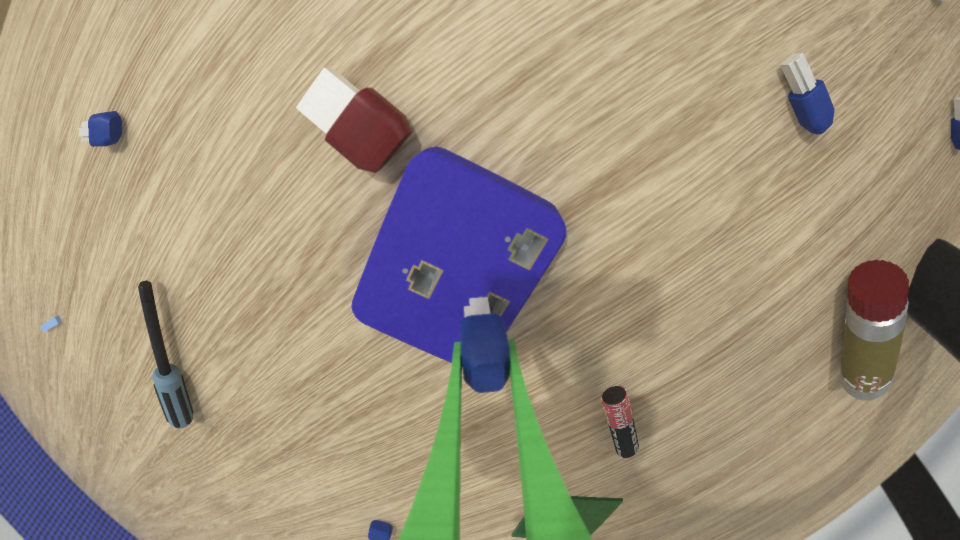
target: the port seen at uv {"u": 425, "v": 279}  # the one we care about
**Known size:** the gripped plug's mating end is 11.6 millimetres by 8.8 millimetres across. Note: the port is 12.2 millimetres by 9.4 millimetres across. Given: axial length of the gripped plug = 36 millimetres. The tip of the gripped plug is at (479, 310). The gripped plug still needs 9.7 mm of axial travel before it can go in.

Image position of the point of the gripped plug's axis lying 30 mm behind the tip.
(486, 365)

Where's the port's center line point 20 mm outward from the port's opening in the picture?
(415, 305)

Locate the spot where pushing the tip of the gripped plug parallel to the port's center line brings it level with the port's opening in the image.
(480, 297)

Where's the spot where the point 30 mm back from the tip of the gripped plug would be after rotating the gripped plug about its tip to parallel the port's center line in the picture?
(474, 360)

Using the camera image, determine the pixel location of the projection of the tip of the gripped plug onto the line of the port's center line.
(421, 291)

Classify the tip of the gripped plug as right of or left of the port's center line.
Right

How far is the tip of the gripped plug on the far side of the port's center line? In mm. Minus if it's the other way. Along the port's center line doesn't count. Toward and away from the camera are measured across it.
+2.5

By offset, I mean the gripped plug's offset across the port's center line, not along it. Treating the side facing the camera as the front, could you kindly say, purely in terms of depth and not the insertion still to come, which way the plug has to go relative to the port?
Toward the front

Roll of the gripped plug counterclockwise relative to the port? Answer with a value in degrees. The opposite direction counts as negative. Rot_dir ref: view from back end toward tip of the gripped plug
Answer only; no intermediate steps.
+29.1

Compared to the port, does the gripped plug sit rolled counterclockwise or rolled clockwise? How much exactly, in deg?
Counterclockwise, 29.1°

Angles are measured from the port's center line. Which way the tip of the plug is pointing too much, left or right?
It points too much to the left.

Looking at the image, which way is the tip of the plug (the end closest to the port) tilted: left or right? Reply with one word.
left

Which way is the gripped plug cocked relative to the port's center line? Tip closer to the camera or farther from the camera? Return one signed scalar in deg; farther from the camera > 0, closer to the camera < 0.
-2.3

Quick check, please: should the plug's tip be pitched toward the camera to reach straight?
No

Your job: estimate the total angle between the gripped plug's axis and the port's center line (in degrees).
7.7°
